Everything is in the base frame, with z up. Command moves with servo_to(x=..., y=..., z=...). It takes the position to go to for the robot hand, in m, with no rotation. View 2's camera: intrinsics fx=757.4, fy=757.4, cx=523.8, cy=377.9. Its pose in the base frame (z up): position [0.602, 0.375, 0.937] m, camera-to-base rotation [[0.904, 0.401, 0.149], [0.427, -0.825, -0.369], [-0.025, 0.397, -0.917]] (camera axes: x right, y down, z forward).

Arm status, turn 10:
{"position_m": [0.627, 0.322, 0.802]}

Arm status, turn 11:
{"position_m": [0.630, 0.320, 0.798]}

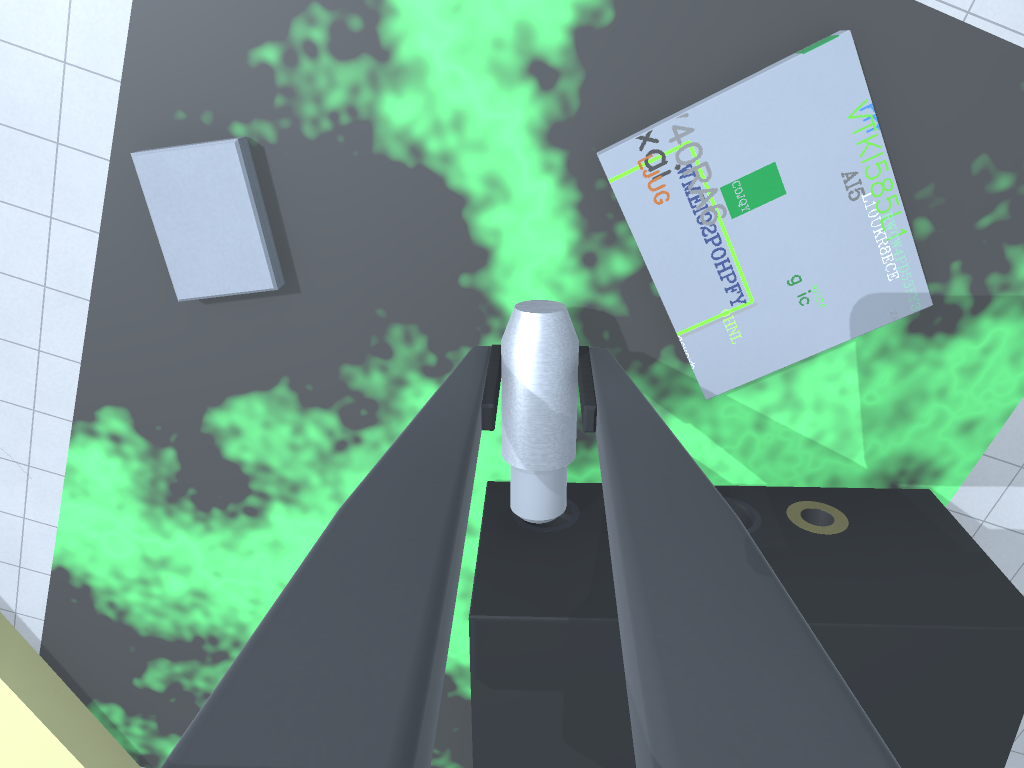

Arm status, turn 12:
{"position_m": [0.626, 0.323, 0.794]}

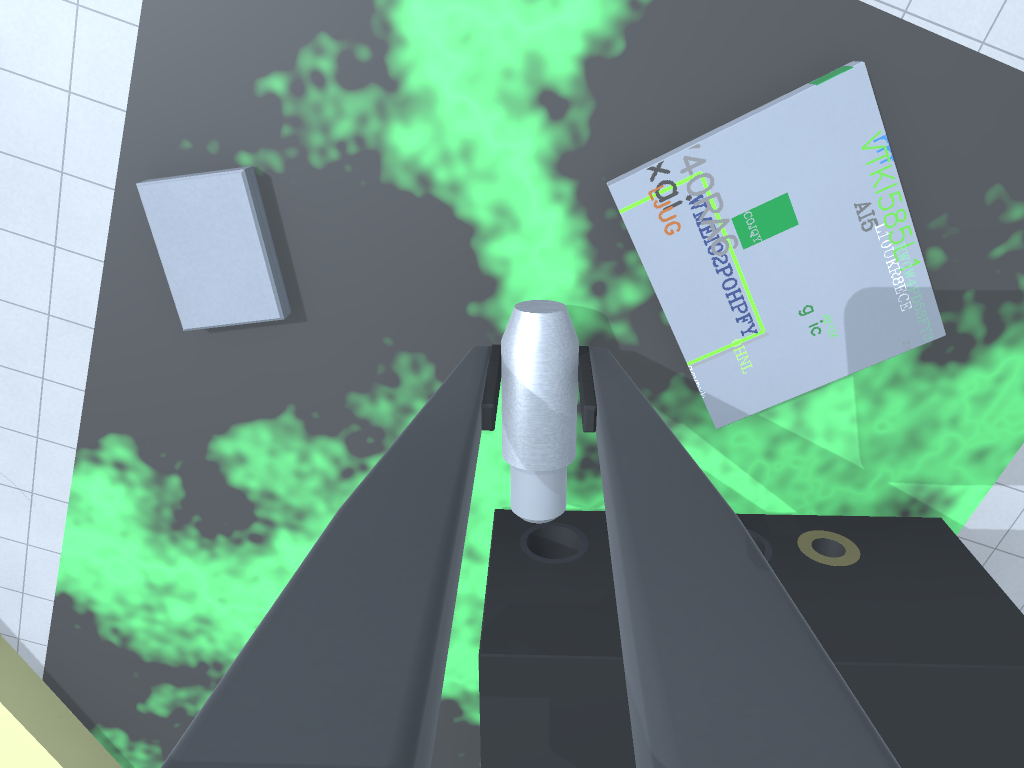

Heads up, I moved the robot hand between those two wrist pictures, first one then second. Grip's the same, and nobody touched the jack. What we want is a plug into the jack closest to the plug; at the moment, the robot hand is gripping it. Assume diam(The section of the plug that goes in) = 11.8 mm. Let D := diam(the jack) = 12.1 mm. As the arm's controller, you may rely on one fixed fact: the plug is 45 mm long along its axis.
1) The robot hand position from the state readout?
[0.626, 0.323, 0.794]
